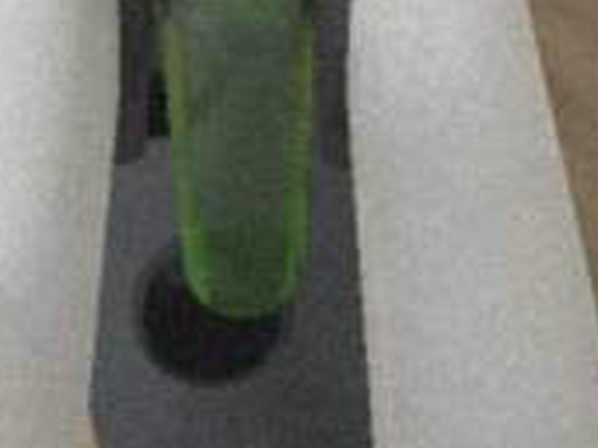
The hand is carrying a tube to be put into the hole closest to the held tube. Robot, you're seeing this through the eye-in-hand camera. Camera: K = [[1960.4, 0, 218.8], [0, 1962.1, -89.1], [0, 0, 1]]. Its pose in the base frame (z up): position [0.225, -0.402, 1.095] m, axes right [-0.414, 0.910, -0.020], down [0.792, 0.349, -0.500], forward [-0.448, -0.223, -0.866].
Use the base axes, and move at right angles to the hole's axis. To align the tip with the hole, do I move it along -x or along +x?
+x
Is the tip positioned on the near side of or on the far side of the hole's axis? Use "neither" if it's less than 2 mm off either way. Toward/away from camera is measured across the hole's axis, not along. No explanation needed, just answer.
Far side
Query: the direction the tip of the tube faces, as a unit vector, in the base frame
[0.00, 0.00, -1.00]
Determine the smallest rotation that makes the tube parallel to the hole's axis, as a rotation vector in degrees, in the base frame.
[0, 0, 0]
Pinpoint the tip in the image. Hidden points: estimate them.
(243, 263)
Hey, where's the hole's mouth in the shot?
(212, 307)
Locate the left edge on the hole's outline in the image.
(141, 311)
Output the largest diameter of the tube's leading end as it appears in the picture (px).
105 px
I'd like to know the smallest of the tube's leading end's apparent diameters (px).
100 px
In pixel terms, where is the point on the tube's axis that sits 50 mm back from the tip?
(238, 49)
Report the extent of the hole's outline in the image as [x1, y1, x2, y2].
[141, 240, 282, 377]
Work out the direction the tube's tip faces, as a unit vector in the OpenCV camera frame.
[0.02, 0.50, 0.87]
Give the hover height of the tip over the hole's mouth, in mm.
1.3 mm
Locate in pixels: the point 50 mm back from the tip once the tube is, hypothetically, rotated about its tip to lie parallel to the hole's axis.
(238, 49)
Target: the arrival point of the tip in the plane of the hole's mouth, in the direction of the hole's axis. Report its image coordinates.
(243, 268)
